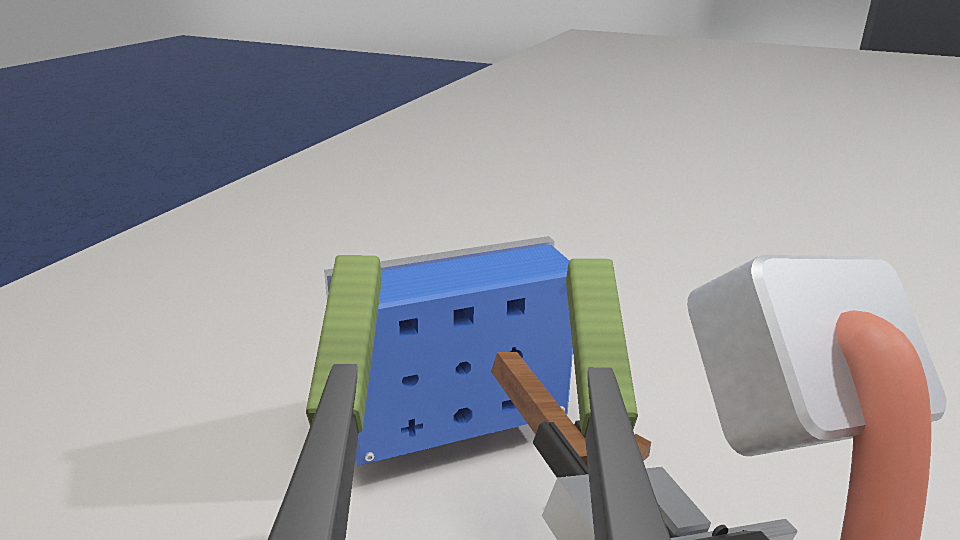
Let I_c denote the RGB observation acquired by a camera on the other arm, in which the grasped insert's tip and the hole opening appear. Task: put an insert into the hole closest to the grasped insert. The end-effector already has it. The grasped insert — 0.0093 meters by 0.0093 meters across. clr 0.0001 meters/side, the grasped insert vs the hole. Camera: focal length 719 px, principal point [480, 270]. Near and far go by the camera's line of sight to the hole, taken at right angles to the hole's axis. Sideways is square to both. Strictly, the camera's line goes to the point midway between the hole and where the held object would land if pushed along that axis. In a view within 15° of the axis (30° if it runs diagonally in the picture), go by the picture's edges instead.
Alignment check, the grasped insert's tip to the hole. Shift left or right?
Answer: left
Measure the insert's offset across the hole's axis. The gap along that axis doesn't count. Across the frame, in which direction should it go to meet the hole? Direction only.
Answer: left
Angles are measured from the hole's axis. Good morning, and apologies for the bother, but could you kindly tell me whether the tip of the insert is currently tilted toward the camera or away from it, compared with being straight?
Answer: Toward
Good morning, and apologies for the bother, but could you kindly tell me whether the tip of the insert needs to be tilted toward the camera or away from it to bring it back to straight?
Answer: Away
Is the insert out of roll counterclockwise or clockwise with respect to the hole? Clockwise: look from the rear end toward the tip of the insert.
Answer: clockwise
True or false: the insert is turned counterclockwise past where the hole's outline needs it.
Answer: False
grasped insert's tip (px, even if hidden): [503, 361]
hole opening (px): [463, 317]
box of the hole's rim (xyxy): [453, 306, 473, 328]
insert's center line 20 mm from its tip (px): [526, 391]
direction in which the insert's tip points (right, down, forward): [-0.40, -0.47, 0.78]
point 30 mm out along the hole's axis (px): [489, 352]
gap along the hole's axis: 38.0 mm
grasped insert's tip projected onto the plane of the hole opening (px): [469, 316]
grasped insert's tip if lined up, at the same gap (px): [497, 362]
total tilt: 5°
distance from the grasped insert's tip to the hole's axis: 2.7 mm
